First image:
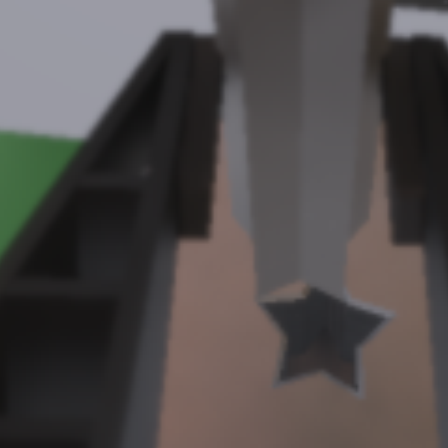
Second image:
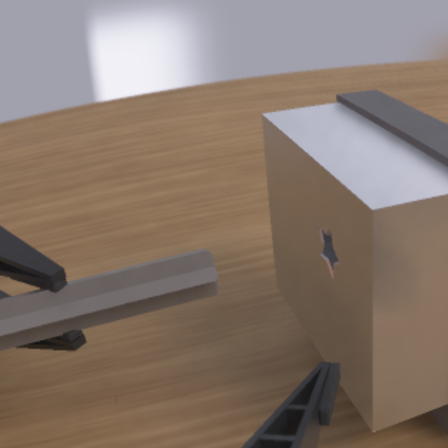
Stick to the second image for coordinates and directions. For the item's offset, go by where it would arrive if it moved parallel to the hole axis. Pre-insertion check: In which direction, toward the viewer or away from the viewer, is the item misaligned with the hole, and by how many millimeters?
Toward the viewer, 1 mm
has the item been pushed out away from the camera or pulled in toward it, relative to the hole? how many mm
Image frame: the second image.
pulled in toward the camera, 1 mm
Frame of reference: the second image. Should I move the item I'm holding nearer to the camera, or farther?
I should move it farther.
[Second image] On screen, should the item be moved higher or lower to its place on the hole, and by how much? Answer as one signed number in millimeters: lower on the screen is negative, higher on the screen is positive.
-2 mm
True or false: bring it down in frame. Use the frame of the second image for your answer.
True
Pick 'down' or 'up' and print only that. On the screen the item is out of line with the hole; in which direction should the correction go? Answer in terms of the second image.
down
